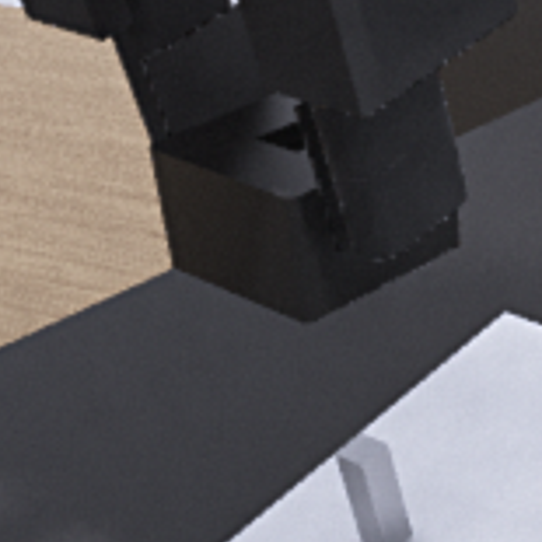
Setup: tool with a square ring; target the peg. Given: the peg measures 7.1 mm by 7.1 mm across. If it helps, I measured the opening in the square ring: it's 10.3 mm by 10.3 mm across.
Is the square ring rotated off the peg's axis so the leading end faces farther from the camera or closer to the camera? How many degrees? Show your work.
If it were straight, the square ring would be seen about 60° from end-on
It's seen about 64° from end-on
Its rear end leans 64 - 60 = 4° farther from the camera, so its leading end points closer to the camera
Answer: 4° closer

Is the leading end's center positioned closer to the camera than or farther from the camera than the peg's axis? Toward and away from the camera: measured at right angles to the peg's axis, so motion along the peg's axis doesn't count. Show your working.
Leading end at (316, 255), peg at (361, 449)
Gap along the axis ≈ 43.4 mm
Pushed straight on, it lands at (372, 453)
Its miss has a component of 7.5 px closer to the camera
Scale that way ≈ 3.3 px/mm
Offset = 7.5 / 3.3 = 2.3 mm
Answer: Closer

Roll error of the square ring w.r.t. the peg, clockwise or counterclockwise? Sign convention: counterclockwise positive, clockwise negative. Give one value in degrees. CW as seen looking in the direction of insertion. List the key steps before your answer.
Across its leading end, its midline runs from (235, 295) to (392, 218)
Matched to the peg, that would run from (237, 296) to (389, 217)
So it's rolled about 2° clockwise
Answer: -2

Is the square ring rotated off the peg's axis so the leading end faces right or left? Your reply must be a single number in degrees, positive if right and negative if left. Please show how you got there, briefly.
Leading end at (316, 255)
20 mm back along its center line: (301, 143)
If it were straight, that would be at (287, 150)
The difference has a component of 15.4 px right
At about 6.29 px/mm, that's 15.4 / 6.29 = 2.4 mm
Its rear end leans asin(2.4 / 20) = 7° that way, so its leading end points left
Answer: -7
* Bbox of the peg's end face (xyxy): [334, 432, 388, 466]
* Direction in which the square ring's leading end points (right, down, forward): [0.06, 0.84, 0.54]
